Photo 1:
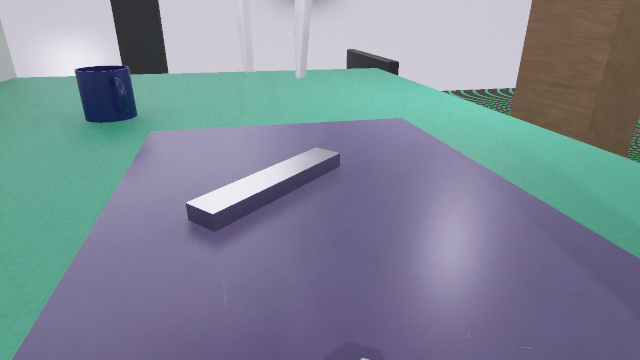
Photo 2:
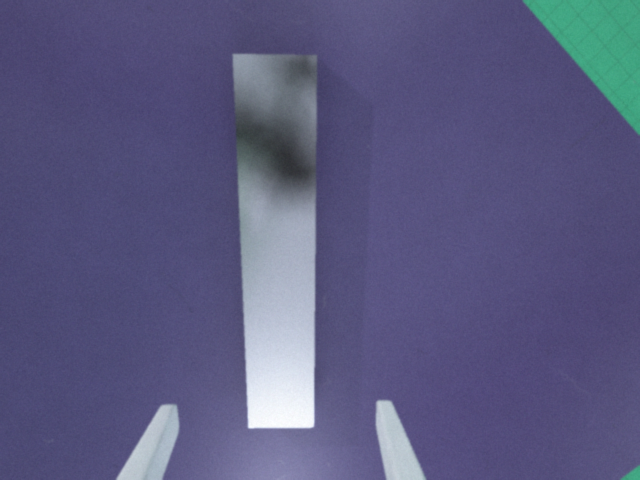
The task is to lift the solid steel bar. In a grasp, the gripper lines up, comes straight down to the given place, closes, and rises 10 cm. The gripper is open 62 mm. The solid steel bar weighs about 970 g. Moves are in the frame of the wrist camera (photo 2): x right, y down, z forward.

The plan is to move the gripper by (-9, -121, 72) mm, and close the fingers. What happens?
It swings in the fingers, since they grip too far from its center of mass.
